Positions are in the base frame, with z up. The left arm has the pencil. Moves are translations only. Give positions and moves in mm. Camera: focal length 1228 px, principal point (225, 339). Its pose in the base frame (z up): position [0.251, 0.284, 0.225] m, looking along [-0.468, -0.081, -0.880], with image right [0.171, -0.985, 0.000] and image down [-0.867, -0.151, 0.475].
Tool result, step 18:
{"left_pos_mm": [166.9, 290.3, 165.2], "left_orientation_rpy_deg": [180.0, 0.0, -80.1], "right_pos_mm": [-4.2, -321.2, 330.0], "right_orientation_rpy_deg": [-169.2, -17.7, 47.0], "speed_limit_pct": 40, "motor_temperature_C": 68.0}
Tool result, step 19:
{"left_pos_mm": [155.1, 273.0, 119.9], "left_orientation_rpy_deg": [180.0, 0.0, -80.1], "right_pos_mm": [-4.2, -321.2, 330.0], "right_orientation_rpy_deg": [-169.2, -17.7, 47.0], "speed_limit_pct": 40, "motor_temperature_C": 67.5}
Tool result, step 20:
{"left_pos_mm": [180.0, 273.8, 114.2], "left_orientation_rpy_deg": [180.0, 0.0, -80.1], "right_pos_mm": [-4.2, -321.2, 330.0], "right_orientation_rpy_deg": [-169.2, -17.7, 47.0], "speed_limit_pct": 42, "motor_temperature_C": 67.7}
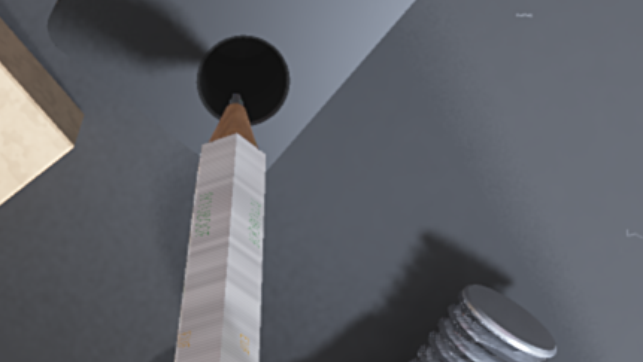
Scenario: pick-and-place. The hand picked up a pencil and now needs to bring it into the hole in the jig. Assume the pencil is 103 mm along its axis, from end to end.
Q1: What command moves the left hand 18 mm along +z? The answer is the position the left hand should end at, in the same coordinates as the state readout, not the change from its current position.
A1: [180.0, 273.8, 132.2]

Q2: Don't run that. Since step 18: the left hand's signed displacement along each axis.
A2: [13.1, -16.5, -51.0]

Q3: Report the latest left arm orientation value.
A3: [180.0, 0.0, -80.1]
